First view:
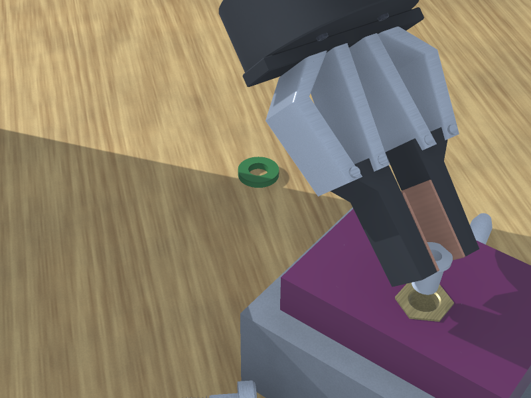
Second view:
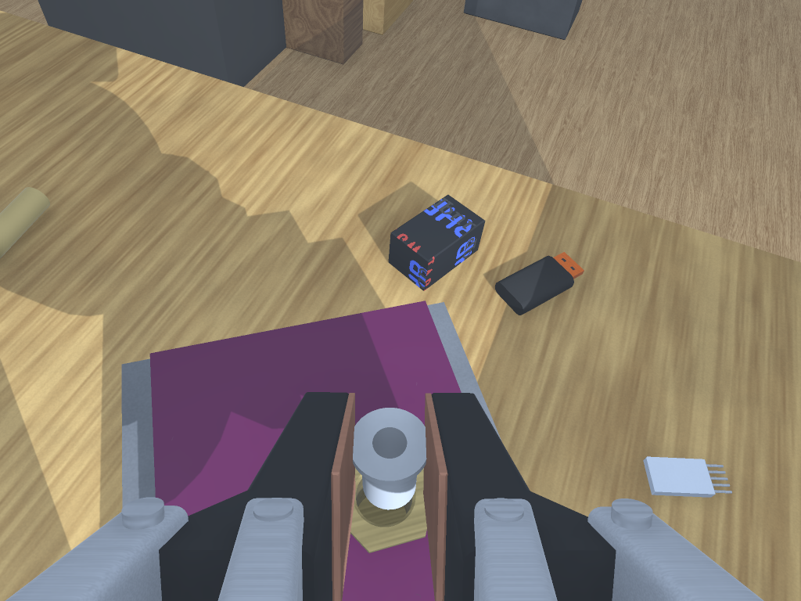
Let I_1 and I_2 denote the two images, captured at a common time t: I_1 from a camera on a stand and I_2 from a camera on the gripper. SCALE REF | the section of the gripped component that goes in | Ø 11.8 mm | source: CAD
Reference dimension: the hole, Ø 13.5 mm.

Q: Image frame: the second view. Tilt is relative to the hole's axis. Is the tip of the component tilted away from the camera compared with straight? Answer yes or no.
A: no
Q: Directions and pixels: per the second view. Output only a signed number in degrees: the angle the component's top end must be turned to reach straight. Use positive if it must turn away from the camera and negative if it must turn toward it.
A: -4
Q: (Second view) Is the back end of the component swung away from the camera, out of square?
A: Yes
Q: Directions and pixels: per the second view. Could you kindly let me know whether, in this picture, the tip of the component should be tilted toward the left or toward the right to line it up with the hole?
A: The tip should be tilted toward the left.
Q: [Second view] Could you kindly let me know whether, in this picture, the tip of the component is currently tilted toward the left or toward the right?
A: The tip is tilted toward the right.
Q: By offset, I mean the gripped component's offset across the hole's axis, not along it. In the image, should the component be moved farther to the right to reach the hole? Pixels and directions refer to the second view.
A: No
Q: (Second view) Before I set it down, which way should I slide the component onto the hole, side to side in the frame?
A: Left
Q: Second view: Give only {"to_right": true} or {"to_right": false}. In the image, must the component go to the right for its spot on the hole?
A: {"to_right": false}
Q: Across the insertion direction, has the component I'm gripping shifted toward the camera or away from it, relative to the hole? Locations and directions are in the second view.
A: It has shifted toward the camera.
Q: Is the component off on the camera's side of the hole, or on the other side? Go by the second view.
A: the camera's side
